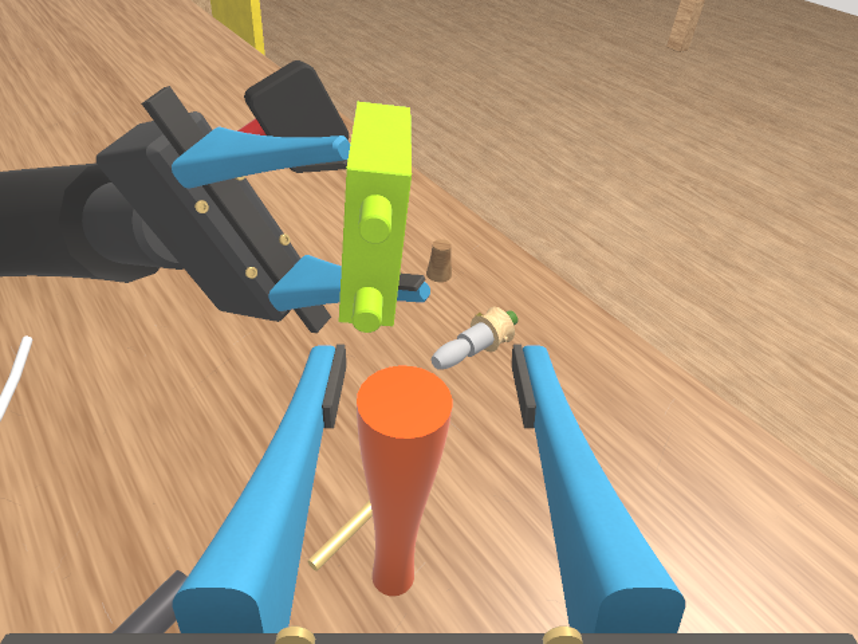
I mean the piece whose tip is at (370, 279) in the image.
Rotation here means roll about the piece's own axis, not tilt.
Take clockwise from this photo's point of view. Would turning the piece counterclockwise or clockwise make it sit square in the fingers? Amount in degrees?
counterclockwise, 32 degrees
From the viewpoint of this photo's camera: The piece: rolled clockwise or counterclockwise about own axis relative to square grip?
clockwise
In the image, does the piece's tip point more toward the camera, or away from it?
toward
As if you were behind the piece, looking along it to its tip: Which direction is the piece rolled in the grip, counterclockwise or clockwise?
counterclockwise
